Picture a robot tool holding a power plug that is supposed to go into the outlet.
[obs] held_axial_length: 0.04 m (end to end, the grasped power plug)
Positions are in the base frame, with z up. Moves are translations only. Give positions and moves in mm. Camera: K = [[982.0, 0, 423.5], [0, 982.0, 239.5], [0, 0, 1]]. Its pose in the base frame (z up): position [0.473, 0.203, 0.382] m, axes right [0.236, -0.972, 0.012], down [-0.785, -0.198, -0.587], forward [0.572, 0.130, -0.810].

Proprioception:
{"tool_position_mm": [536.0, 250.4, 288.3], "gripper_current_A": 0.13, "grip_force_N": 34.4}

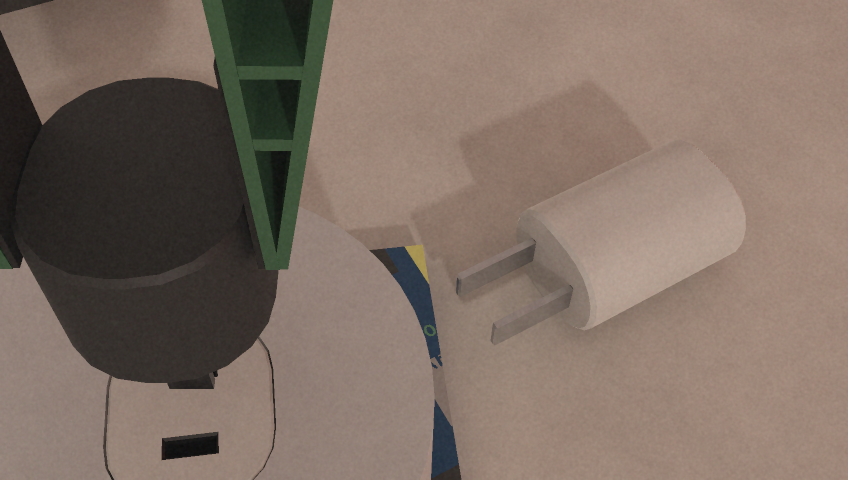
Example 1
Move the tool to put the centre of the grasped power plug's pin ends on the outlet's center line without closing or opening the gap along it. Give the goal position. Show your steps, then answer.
Now at [536.0, 250.4, 288.3]
Move by [-5.7, 0.8, 0.0]
x: 536.0 - 5.7 = 530.3
y: 250.4 + 0.8 = 251.2
z: 288.3 + 0.0 = 288.3
Answer: [530.3, 251.2, 288.3]
